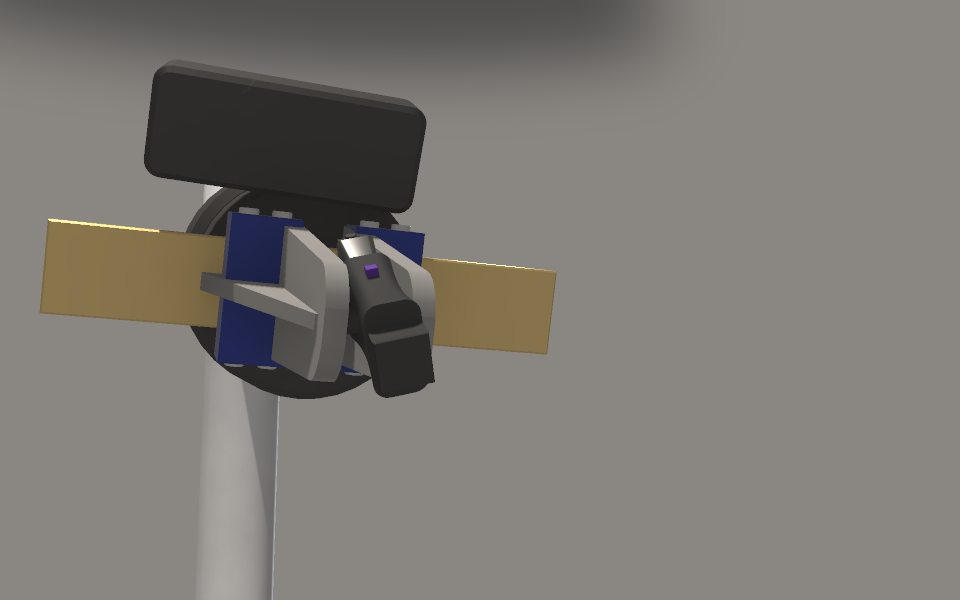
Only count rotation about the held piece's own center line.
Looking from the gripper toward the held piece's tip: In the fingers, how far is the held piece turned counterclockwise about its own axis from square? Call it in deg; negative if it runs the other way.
-17

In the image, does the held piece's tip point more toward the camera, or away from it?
Toward
